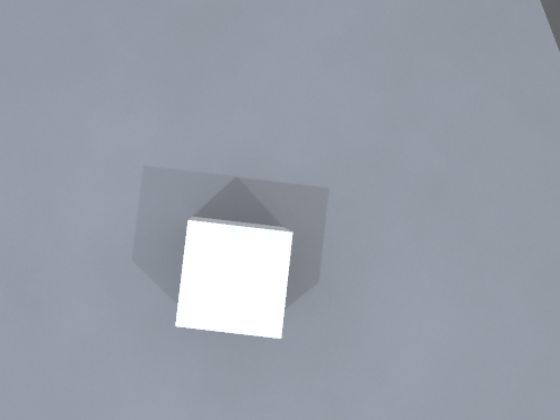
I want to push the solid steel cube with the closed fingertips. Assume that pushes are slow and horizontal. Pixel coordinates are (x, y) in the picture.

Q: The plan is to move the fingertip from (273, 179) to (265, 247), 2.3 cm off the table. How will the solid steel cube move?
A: It slides, and turns clockwise by about 15° (seen from above).
